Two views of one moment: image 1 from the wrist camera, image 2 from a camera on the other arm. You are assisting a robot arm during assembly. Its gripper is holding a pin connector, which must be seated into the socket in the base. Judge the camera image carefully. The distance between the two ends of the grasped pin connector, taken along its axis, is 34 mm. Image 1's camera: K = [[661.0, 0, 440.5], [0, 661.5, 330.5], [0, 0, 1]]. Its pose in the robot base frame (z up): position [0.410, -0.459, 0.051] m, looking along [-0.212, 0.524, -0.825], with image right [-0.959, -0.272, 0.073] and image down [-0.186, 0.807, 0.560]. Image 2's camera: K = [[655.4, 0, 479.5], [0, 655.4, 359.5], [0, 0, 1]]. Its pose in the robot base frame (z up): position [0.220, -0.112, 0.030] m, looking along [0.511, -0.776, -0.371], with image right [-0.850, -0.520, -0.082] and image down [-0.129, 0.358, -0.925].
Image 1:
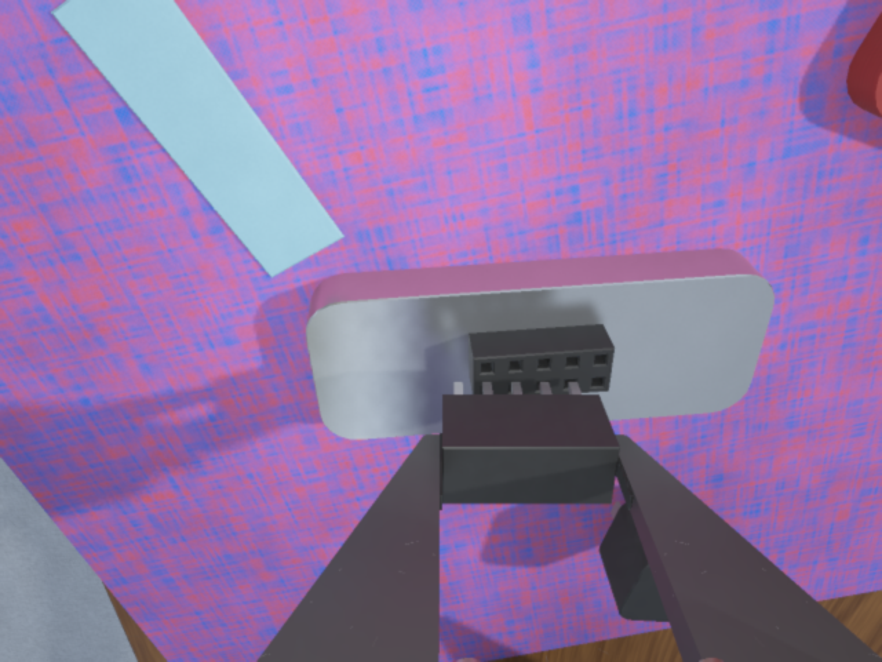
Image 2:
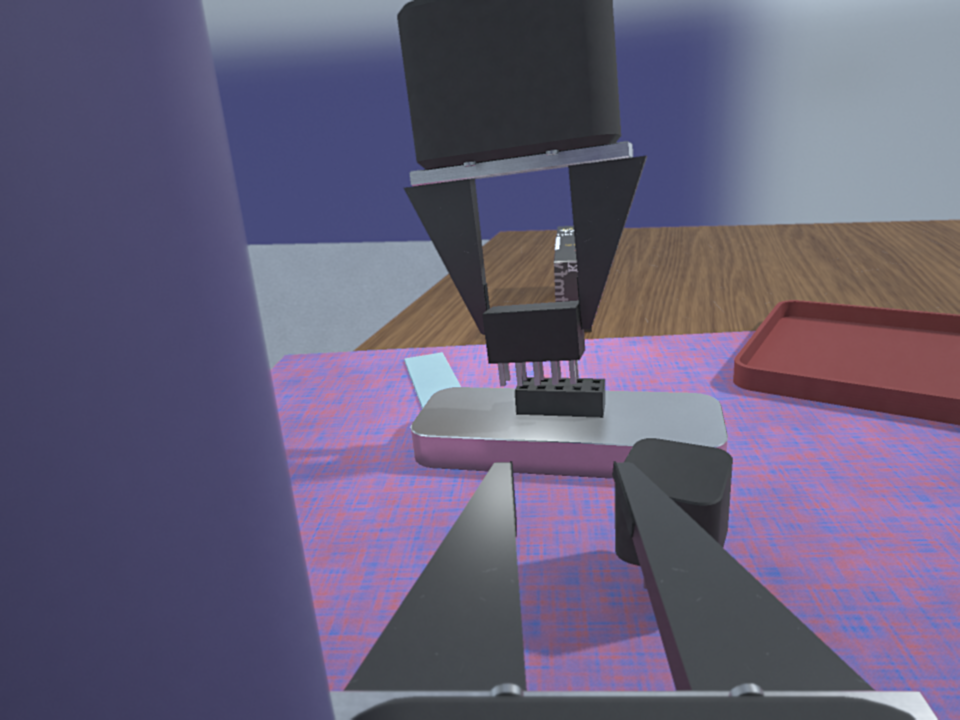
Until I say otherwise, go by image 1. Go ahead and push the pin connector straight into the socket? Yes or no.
No. Swing the pin connector's tail end 8° away from the camera, pivoting on its leading end. Turn it 2° counterclockwise, as seen from its tail end. Shift the pin connector 9.4 mm right and 2.4 mm toward the camera. Then guide it straight in.

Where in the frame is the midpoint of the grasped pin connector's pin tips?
(514, 397)

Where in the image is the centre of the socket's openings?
(543, 375)

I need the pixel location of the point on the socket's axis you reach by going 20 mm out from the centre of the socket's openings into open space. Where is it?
(558, 423)

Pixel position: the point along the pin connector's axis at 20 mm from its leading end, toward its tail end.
(522, 440)

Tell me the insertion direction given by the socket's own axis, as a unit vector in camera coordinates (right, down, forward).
[-0.07, -0.56, 0.83]

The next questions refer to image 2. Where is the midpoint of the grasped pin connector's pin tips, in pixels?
(539, 381)

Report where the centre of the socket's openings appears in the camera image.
(560, 384)

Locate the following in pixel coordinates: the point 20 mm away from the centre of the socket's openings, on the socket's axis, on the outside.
(558, 343)

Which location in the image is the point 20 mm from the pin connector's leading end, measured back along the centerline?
(535, 338)

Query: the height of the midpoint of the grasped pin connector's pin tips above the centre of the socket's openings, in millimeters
3.1 mm

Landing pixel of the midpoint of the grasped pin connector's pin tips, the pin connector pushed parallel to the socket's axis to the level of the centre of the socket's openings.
(539, 388)

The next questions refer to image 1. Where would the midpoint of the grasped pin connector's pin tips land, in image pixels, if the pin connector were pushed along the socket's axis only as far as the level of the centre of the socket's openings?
(512, 391)

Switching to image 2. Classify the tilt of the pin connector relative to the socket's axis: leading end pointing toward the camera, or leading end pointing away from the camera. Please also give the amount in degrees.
toward, 8°

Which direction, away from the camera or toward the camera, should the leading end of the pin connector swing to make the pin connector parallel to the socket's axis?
away

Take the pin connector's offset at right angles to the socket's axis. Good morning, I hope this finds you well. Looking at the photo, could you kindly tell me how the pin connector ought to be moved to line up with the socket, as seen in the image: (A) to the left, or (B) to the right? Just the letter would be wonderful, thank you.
B

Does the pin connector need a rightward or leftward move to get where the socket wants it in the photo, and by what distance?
Rightward, 9.2 mm
